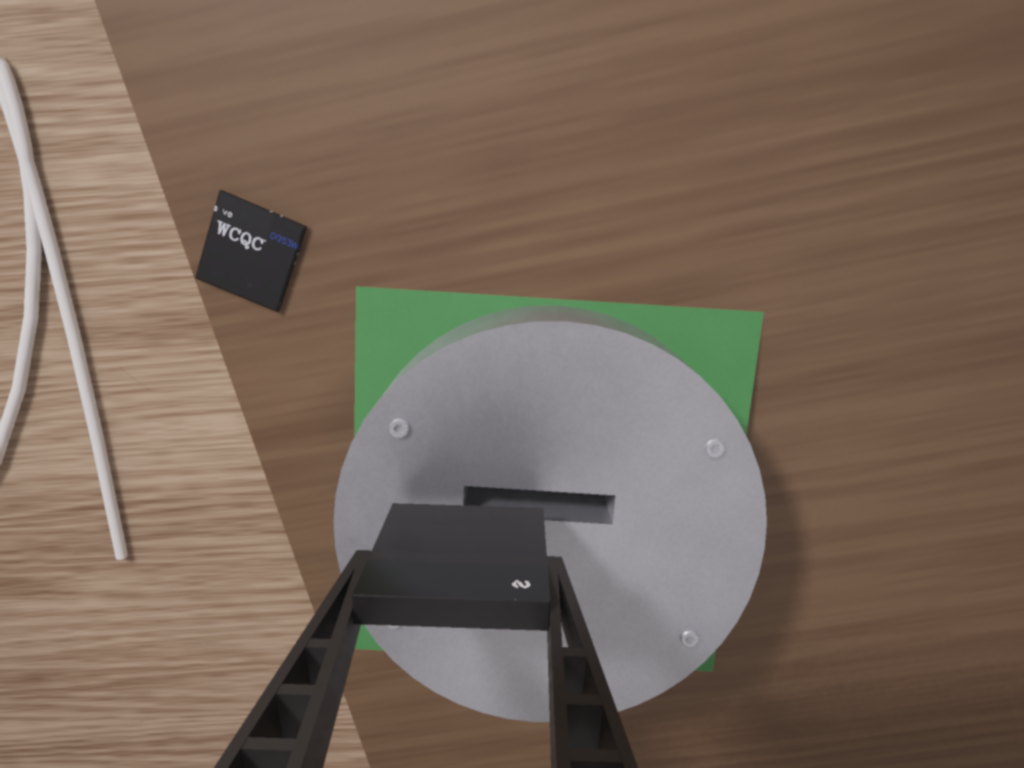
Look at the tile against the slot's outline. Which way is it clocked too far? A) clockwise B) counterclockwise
B

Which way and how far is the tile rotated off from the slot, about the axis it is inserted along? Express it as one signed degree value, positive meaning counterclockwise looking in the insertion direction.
+2°

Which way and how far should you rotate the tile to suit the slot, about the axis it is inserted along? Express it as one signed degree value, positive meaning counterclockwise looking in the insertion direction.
-2°

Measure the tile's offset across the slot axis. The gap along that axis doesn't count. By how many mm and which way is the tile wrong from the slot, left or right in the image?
16.1 mm left

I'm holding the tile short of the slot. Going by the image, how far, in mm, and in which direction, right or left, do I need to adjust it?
16.1 mm, right
